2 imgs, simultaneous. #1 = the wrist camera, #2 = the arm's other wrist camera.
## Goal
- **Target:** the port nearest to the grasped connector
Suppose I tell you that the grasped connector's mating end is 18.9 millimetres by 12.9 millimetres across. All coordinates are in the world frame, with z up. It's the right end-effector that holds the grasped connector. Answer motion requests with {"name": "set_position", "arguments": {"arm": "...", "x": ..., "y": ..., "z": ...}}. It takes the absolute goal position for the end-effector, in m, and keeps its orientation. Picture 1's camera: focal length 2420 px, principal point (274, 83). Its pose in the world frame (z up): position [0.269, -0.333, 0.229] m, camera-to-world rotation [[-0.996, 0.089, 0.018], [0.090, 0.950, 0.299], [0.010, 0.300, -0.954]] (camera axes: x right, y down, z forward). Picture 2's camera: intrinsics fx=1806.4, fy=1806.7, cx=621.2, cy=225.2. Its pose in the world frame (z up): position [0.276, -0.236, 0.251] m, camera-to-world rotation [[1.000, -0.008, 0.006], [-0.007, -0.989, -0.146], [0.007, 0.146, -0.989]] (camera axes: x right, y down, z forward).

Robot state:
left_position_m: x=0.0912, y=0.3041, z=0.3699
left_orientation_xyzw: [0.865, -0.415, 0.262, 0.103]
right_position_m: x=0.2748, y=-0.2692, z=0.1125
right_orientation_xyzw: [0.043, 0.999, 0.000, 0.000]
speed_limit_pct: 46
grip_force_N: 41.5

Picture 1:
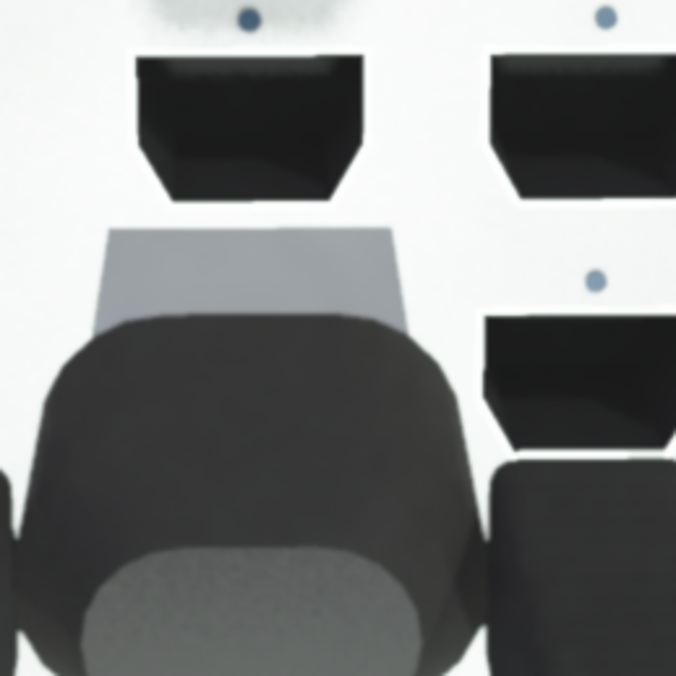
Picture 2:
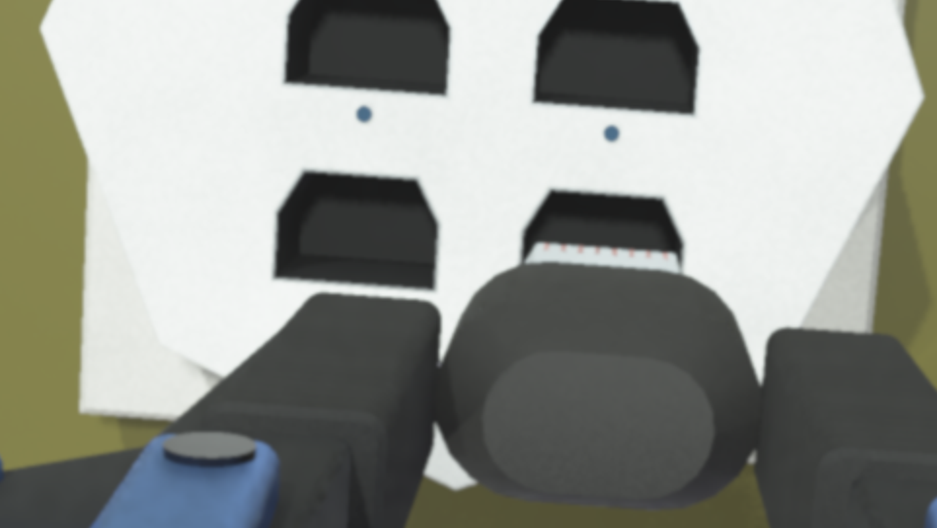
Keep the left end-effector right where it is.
{"name": "set_position", "arguments": {"arm": "left", "x": 0.0912, "y": 0.3041, "z": 0.3699}}
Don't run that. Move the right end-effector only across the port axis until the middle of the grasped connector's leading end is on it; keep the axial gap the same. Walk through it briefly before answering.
Now at x=0.2748, y=-0.2692, z=0.1125
Move by x=0.0000, y=0.0001, z=0.0000
x: 0.2748 + 0.0000 = 0.2748
y: -0.2692 + 0.0001 = -0.2691
z: 0.1125 + 0.0000 = 0.1125
So: {"name": "set_position", "arguments": {"arm": "right", "x": 0.2748, "y": -0.2691, "z": 0.1125}}
